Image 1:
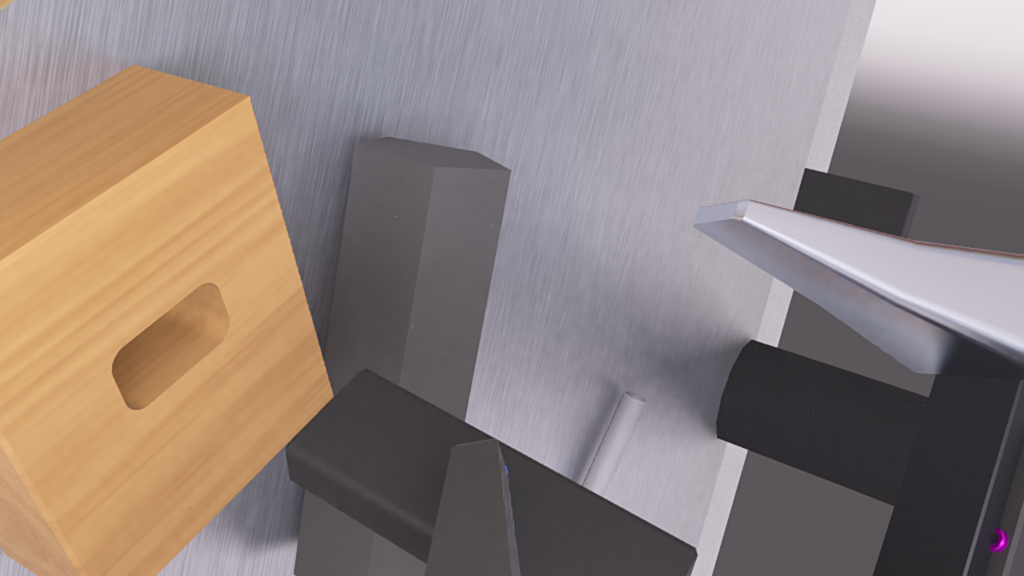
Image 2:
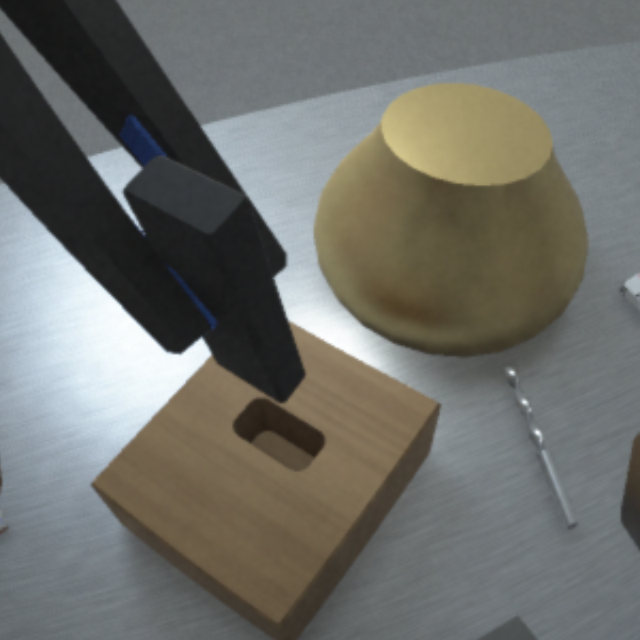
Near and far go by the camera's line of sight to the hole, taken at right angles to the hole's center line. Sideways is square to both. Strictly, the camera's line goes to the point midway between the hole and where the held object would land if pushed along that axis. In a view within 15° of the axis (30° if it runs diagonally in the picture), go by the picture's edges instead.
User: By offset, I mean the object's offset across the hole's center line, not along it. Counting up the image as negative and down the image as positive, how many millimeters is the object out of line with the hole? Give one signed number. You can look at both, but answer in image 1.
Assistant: +1.1 mm
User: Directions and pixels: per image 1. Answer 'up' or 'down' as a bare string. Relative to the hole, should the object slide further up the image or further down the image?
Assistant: up
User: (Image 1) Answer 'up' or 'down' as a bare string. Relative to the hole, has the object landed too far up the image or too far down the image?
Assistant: down
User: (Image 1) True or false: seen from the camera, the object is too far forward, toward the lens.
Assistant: False
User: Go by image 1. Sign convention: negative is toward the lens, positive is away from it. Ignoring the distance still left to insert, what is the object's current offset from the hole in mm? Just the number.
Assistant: 1.9
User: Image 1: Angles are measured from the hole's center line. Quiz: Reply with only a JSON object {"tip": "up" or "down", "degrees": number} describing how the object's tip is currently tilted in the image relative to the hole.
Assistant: {"tip": "up", "degrees": 5}
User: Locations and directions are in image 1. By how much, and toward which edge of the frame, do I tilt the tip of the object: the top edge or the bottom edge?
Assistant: 5° toward the bottom edge
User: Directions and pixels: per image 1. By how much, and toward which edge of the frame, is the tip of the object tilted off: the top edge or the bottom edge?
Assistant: 5° toward the top edge
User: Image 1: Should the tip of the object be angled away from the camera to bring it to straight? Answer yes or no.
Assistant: yes
